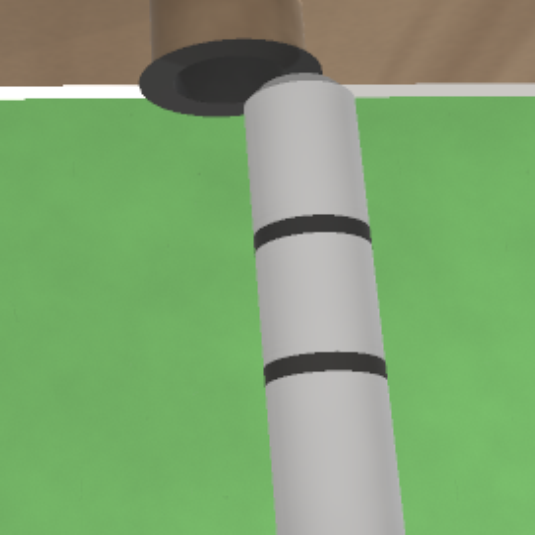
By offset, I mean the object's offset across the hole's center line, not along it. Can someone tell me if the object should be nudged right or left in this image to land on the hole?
It should be nudged left.

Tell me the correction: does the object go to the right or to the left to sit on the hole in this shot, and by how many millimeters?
To the left, 3.9 millimeters

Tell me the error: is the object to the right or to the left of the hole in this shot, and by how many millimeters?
To the right, 3.9 millimeters

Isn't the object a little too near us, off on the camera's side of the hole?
Yes

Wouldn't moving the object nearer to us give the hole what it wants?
No
